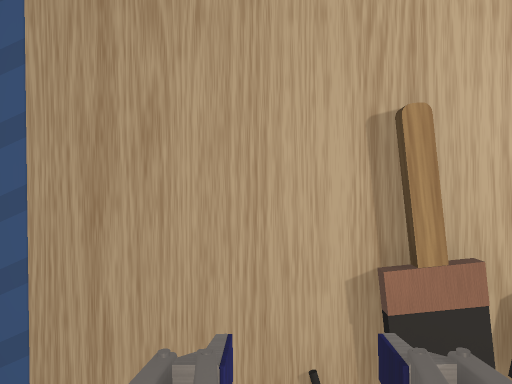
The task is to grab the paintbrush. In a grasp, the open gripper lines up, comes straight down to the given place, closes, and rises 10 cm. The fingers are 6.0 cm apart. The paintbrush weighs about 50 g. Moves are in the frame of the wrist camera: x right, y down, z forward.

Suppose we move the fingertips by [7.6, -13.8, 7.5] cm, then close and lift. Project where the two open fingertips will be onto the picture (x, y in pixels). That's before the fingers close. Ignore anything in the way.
[364, 78] and [464, 76]

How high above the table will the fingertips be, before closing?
0.5 cm

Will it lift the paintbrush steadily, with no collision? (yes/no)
no
